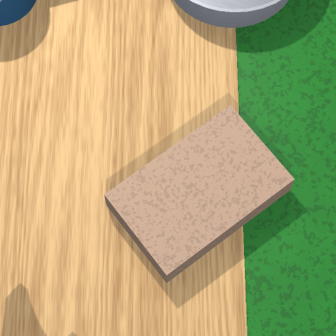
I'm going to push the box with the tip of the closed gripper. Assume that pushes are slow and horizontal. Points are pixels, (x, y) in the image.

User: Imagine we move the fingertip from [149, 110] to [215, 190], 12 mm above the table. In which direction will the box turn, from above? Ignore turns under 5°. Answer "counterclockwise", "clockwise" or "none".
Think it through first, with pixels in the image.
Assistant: In the image, it goes mostly down.
The center of mass is at [199, 192].
The push's line passes right of the center of mass.
Pushing down, right of the center of mass, turns it clockwise.
Answer: clockwise
